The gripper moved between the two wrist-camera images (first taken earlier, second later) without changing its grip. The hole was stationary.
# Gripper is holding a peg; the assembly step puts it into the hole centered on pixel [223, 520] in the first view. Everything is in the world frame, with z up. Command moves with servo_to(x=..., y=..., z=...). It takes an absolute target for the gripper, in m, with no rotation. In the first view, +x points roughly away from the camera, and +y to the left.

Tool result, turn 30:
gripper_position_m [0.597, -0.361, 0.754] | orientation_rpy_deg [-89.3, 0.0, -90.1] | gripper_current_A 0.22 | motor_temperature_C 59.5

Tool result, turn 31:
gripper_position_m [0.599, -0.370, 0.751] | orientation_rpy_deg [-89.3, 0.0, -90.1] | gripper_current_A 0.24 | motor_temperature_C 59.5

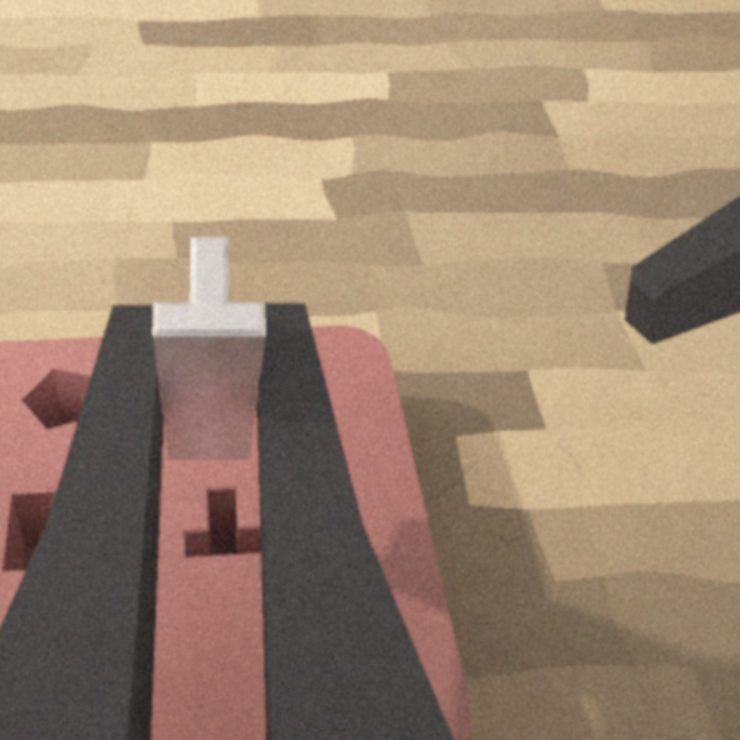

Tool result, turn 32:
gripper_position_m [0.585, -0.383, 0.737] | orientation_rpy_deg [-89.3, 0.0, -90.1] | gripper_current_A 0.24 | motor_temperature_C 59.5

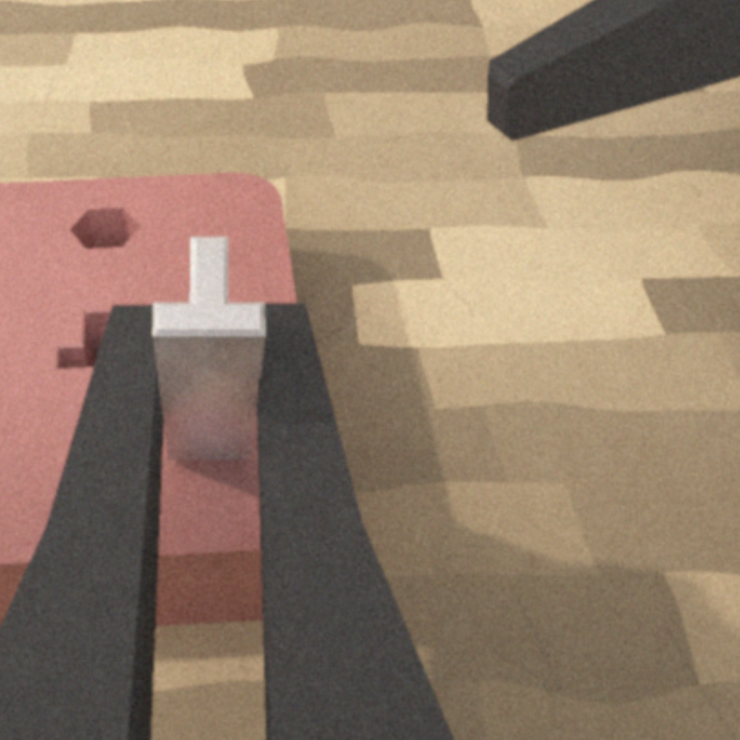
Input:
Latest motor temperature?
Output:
59.5 C

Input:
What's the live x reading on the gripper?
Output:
0.585

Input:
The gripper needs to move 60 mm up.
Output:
servo_to(x=0.585, y=-0.383, z=0.797)
